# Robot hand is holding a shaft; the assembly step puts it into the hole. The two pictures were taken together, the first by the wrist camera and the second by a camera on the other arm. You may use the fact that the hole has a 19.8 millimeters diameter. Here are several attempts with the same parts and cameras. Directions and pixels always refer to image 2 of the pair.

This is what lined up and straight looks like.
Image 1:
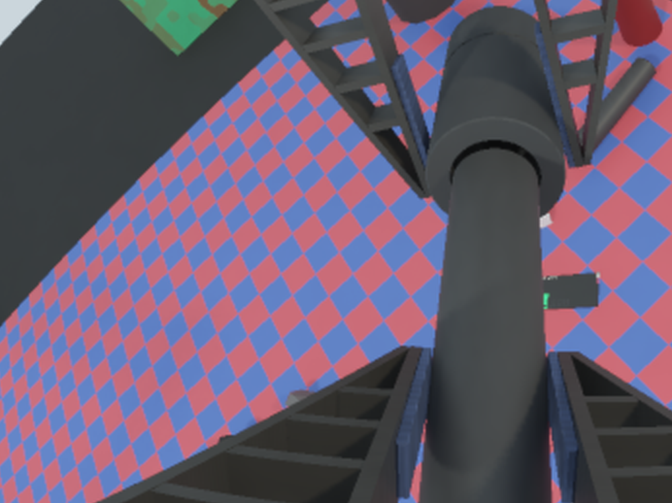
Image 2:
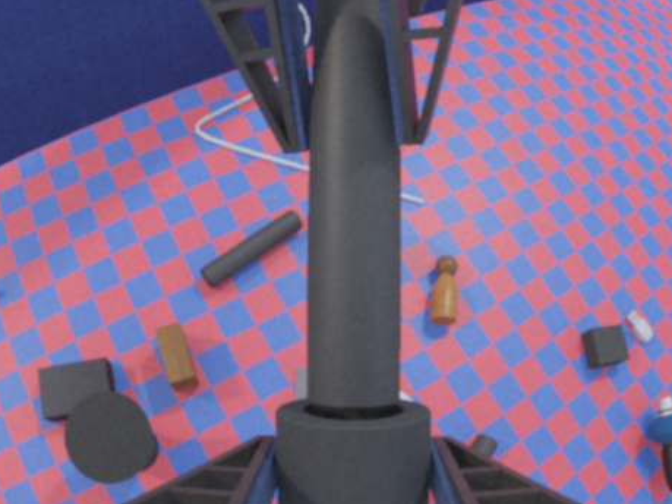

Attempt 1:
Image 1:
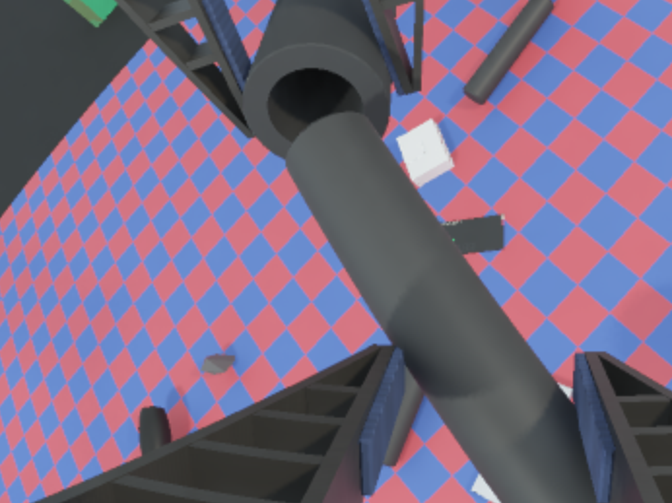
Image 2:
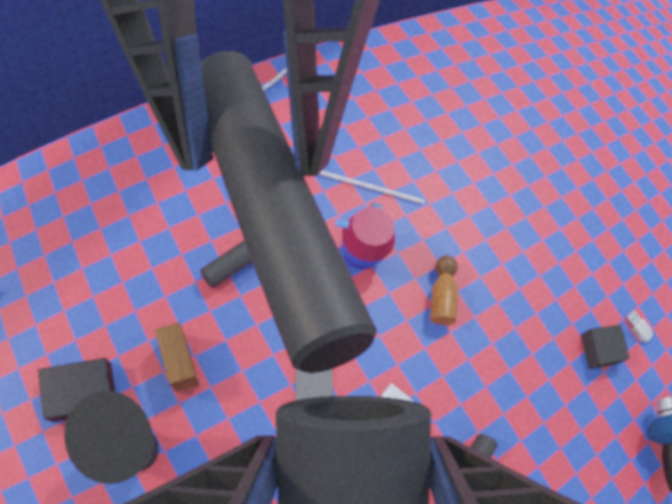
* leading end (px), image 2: (337, 354)
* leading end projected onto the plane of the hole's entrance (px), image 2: (337, 408)
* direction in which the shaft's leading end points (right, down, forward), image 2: [0.40, 0.79, -0.47]

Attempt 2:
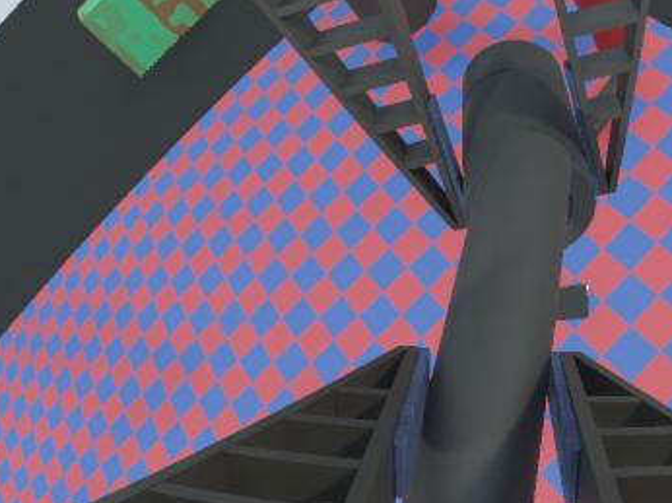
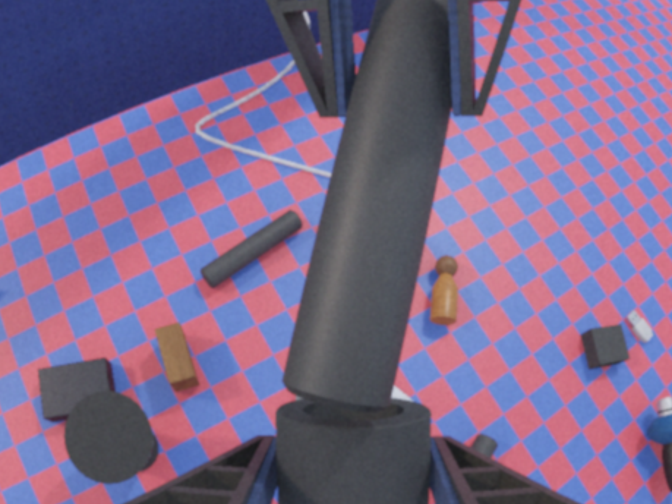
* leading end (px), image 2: (334, 400)
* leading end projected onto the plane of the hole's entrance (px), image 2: (334, 429)
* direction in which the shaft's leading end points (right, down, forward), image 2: [-0.22, 0.96, -0.16]

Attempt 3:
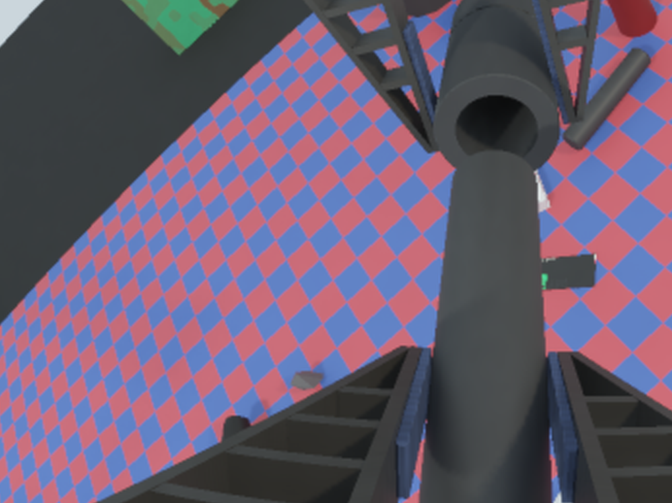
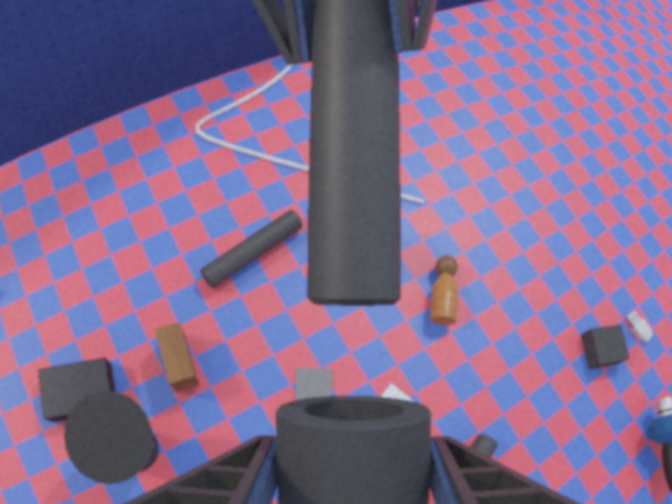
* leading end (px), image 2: (354, 304)
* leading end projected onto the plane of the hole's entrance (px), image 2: (353, 409)
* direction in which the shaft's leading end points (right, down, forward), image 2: [0.00, 1.00, -0.08]

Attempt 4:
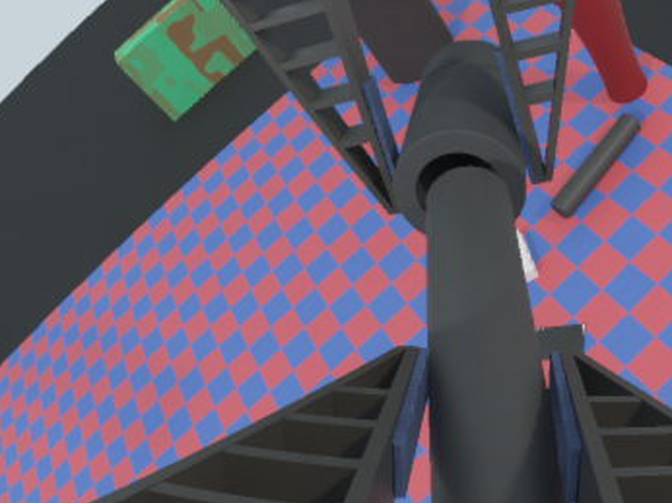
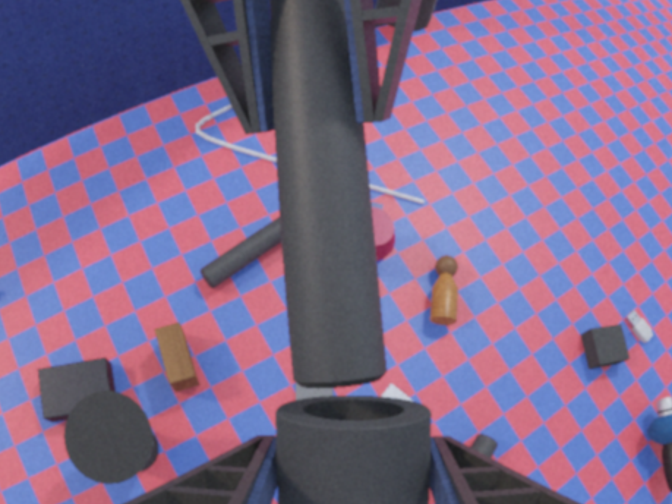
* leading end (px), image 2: (340, 382)
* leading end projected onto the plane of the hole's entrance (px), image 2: (340, 409)
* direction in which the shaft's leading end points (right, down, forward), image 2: [0.09, 0.99, -0.11]
